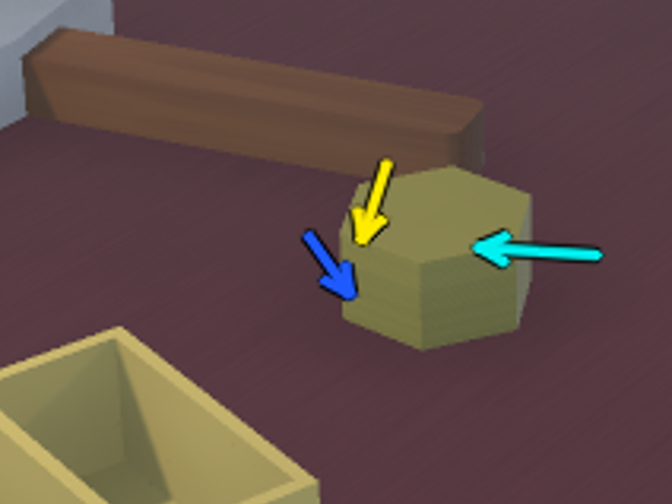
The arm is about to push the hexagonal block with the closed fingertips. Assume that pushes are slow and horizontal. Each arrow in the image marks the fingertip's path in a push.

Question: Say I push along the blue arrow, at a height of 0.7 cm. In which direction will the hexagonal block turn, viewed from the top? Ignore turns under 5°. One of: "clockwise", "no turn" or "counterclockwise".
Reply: counterclockwise
